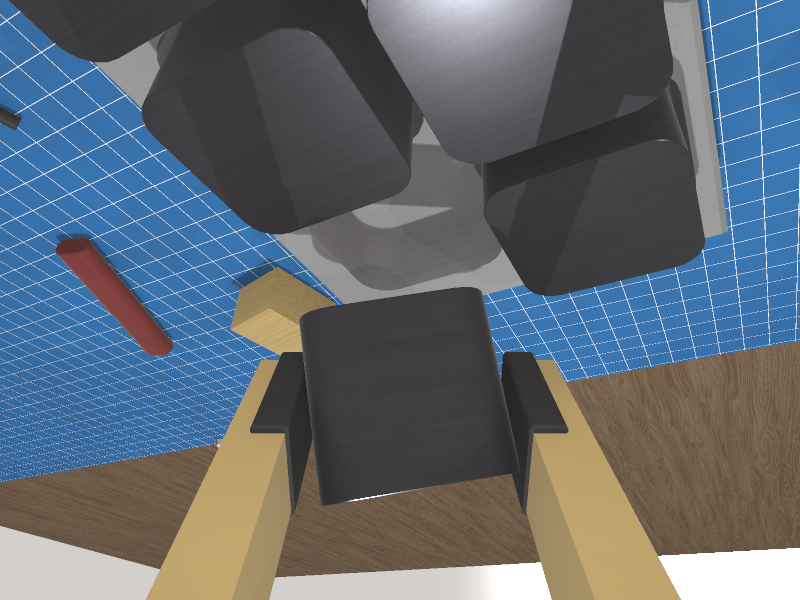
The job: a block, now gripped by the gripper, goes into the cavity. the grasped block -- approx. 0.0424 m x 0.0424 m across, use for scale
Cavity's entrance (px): (403, 231)
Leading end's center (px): (391, 323)
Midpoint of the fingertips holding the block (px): (407, 390)
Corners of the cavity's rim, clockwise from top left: (284, 203), (444, 142), (512, 257), (372, 296)
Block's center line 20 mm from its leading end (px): (404, 402)
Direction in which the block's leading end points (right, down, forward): [-0.16, -0.94, 0.30]
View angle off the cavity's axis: 48 degrees
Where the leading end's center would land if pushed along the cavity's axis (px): (396, 234)

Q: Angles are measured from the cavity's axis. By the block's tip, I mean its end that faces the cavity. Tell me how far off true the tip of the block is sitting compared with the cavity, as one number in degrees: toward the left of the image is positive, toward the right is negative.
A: 13°

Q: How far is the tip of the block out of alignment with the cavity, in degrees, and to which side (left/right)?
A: 13 degrees, left

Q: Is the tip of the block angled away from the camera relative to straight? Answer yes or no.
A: no

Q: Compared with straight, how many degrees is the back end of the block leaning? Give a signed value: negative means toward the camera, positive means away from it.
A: +17°

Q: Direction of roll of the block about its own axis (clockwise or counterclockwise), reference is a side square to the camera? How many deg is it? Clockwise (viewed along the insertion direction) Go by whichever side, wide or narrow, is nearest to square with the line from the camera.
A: 3 degrees clockwise

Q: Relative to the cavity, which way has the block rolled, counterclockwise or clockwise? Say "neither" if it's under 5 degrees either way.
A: Clockwise

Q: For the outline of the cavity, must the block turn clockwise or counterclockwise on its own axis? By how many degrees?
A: 28 degrees counterclockwise
